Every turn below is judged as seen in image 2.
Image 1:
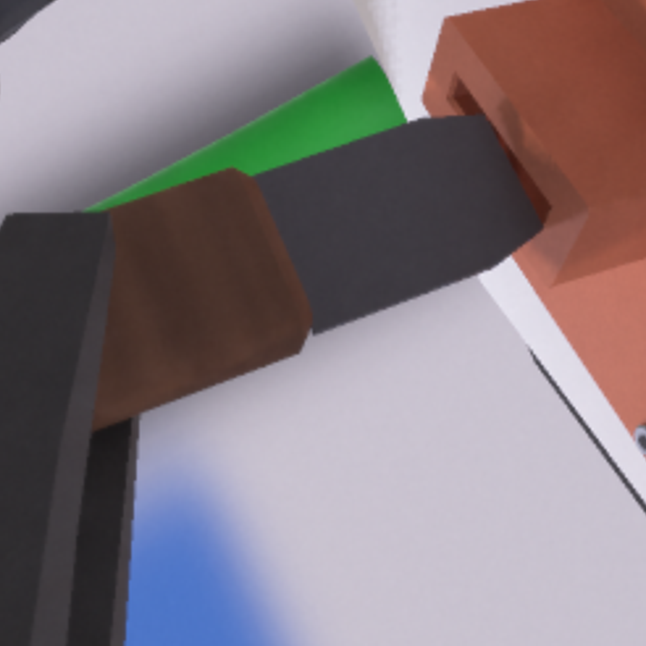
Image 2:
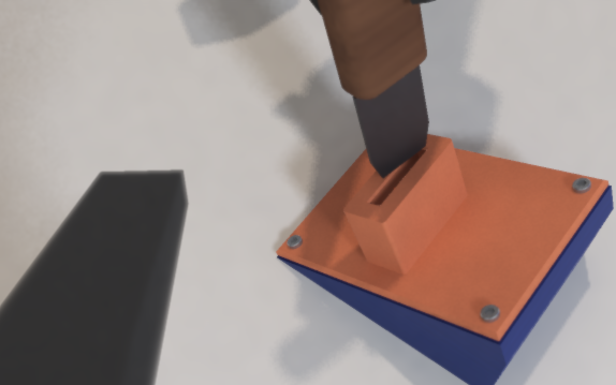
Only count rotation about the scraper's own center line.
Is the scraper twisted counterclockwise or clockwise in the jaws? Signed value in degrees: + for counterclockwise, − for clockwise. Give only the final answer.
-31

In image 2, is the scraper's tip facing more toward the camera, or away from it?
Away
